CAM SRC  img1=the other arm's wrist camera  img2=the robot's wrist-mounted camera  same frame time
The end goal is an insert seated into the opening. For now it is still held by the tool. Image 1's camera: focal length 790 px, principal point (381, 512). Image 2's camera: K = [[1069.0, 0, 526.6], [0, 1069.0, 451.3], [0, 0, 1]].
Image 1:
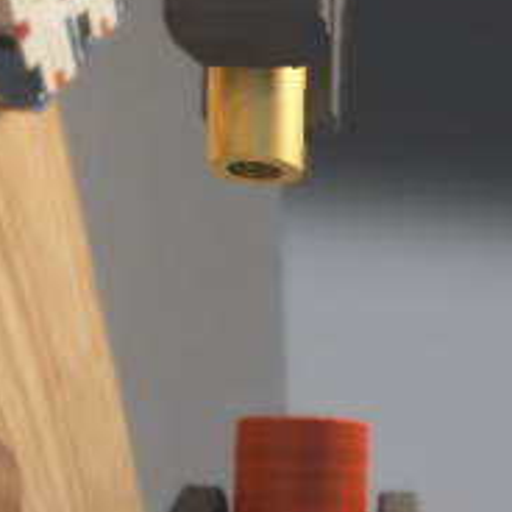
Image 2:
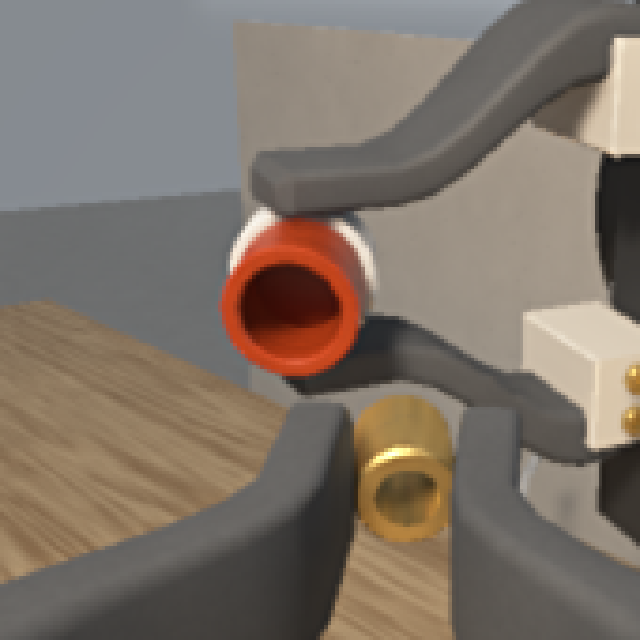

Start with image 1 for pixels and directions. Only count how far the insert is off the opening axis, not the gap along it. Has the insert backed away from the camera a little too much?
No
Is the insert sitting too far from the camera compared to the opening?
No
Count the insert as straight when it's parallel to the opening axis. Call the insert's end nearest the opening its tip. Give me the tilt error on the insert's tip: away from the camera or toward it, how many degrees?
Away from the camera, 5°
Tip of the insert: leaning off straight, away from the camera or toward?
Away
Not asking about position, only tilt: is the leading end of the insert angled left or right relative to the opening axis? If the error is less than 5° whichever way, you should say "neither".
neither
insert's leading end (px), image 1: (255, 170)
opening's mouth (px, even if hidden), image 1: (302, 422)
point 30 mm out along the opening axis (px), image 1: (308, 207)
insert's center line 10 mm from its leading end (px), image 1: (256, 83)
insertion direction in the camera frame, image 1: [-0.03, 1.00, 0.02]
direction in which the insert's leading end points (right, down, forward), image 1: [-0.03, 0.99, 0.10]
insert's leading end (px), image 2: (401, 439)
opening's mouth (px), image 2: (290, 314)
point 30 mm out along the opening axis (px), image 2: (256, 405)
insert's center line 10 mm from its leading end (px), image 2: (405, 479)
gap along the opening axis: 28.5 mm
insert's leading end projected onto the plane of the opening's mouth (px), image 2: (409, 349)
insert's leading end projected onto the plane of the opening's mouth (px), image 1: (248, 408)
